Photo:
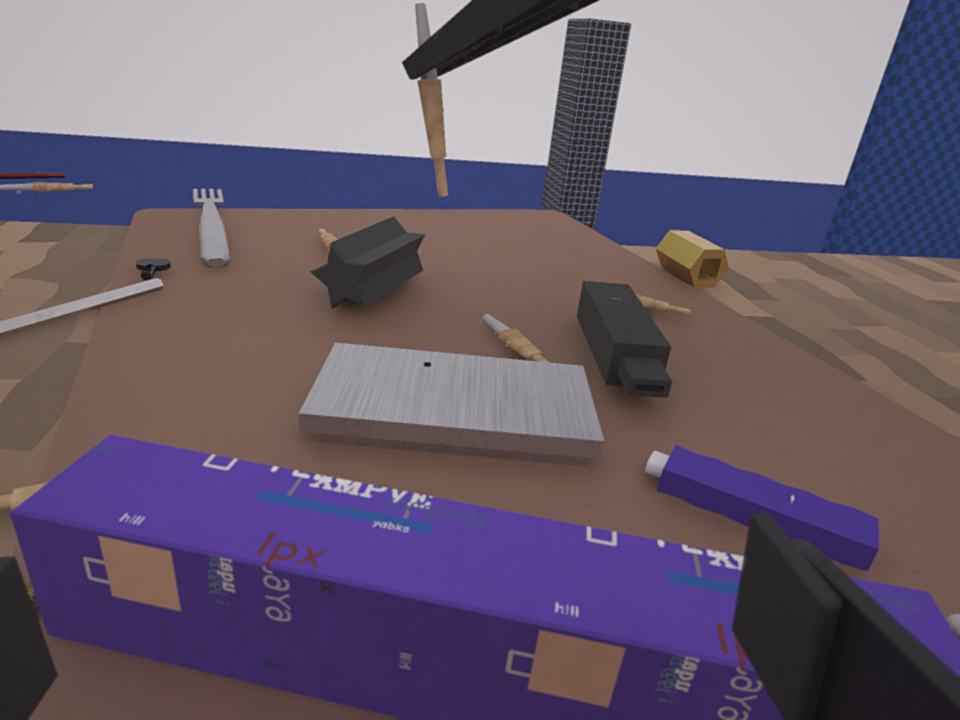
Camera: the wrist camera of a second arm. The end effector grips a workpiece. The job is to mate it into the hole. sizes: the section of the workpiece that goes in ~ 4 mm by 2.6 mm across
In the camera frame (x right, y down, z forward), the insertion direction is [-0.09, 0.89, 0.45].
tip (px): x=443, y=195
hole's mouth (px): x=427, y=364
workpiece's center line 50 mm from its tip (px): x=422, y=22
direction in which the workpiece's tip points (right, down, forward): [0.11, 0.94, 0.33]
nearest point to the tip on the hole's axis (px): x=438, y=194
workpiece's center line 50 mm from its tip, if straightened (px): x=455, y=19
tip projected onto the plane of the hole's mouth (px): x=431, y=365

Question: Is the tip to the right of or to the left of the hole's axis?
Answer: right

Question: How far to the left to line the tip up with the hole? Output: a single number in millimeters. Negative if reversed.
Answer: 1.5

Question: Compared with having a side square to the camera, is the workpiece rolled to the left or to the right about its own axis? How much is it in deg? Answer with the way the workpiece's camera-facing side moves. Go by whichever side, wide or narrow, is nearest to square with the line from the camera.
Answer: Unclear from this view: somewhere between 28 deg left and 9 deg right. A closer look or another angle would help.

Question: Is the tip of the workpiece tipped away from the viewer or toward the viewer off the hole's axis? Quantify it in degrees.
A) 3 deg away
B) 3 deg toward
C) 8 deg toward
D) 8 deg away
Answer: C

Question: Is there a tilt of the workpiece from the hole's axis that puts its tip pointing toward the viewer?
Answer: yes

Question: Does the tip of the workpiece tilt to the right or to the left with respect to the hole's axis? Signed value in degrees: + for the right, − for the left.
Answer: 11

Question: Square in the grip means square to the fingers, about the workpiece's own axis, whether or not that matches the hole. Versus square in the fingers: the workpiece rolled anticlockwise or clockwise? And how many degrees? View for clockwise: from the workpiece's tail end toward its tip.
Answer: Can't tell exactly from this view: probably between 22 deg clockwise and 15 deg anticlockwise. I'd look again from closer, or from another side.

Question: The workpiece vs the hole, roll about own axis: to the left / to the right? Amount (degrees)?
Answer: Can't tell exactly from this view: somewhere between 24 deg left and 14 deg right. I'd look again from closer, or from another side.
